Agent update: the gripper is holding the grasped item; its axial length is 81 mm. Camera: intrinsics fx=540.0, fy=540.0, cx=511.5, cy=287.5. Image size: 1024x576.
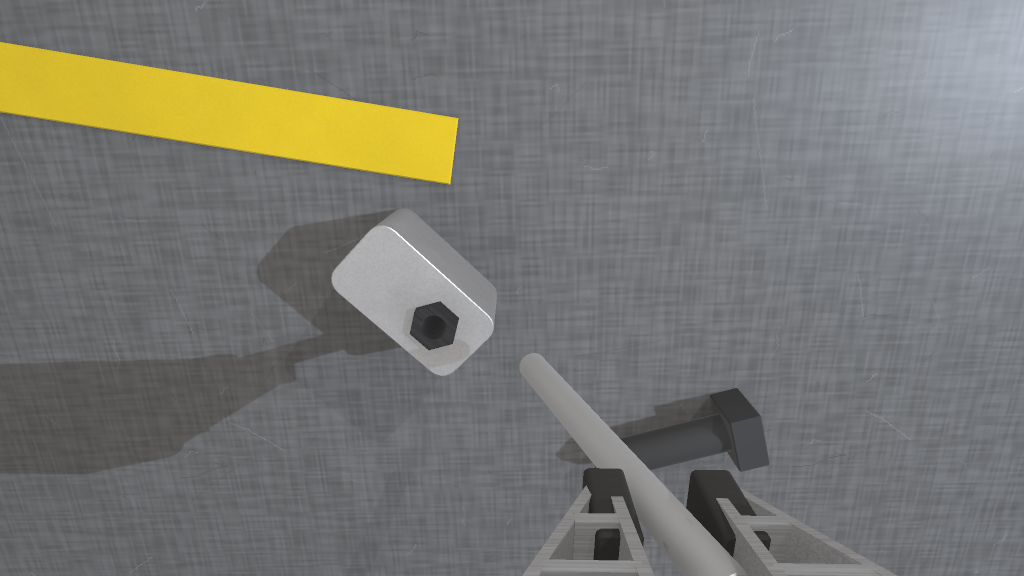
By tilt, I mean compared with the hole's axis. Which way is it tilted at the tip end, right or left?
left
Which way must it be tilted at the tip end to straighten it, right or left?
right
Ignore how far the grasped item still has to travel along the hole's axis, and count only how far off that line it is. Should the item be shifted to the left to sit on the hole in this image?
Yes
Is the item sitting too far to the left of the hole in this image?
No
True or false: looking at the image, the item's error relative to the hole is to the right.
True
